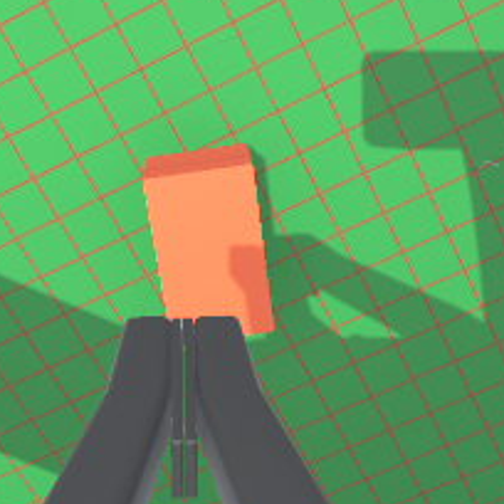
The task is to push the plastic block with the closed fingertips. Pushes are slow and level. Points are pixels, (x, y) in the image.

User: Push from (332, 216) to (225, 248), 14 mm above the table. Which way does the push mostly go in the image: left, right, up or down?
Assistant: left

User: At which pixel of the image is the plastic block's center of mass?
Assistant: (209, 243)

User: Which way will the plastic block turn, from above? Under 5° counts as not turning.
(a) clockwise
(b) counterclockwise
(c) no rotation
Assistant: c
